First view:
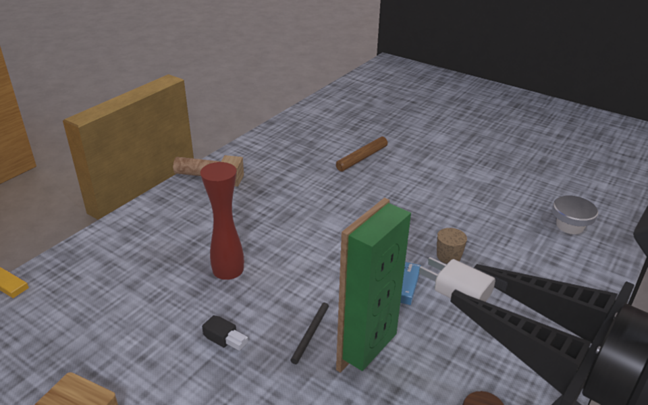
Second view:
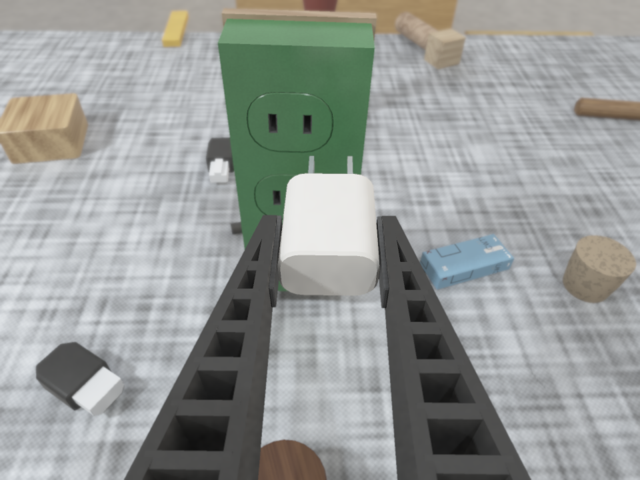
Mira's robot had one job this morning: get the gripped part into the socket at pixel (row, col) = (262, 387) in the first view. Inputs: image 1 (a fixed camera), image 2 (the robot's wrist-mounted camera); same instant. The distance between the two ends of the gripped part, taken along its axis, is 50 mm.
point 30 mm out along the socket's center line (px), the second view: x=284, y=174
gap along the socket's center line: 22.2 mm
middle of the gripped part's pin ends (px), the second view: x=330, y=163
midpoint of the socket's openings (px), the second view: x=290, y=124
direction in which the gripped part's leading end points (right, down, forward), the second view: [0.03, -0.71, 0.70]
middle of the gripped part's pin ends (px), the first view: x=424, y=265
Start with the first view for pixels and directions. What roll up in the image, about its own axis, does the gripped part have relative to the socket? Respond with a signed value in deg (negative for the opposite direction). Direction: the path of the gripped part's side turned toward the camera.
-1.9
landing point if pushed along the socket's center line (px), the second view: x=330, y=126
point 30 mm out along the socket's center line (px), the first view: x=422, y=279
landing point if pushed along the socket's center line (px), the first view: x=398, y=252
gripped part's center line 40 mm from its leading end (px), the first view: x=473, y=288
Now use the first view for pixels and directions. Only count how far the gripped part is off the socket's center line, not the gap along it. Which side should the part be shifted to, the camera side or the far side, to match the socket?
The camera side, 11.3 mm.
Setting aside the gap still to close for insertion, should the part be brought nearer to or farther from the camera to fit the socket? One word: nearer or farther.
nearer
